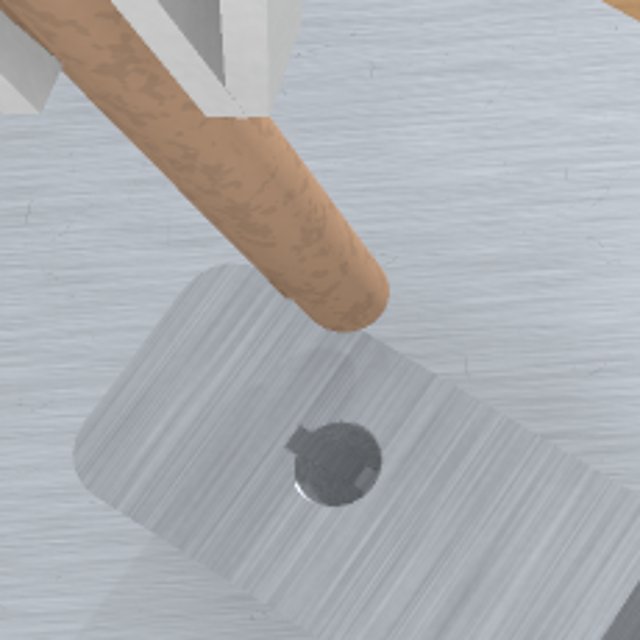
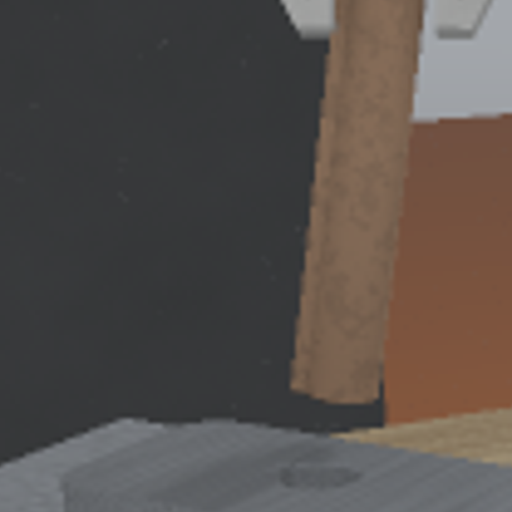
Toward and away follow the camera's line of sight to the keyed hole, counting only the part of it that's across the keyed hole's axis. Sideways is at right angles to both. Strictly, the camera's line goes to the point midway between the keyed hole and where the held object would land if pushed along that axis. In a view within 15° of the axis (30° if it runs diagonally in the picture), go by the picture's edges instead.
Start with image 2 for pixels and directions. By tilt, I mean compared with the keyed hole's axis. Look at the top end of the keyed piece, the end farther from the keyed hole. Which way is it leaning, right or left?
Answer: Right

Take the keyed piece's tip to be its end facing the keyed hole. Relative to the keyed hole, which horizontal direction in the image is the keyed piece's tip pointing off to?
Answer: Left

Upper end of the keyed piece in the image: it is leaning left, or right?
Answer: right

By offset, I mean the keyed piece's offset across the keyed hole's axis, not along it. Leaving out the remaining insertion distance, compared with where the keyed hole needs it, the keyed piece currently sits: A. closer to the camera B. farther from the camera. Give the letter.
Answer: B

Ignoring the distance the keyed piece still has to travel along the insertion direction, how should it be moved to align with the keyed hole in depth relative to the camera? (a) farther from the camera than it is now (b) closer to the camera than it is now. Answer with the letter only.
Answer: b

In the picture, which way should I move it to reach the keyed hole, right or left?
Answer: left

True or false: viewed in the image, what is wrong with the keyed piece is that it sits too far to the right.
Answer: True
